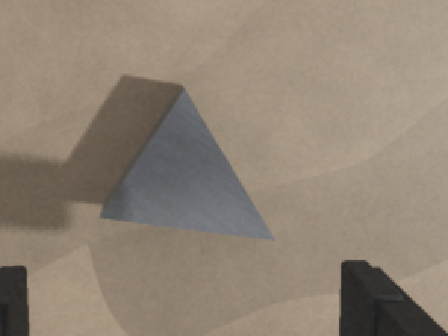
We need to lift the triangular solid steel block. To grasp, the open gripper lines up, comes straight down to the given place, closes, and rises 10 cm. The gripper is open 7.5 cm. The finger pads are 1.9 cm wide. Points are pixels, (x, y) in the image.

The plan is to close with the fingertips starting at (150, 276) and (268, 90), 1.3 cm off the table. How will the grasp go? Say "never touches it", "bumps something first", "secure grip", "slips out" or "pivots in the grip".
secure grip
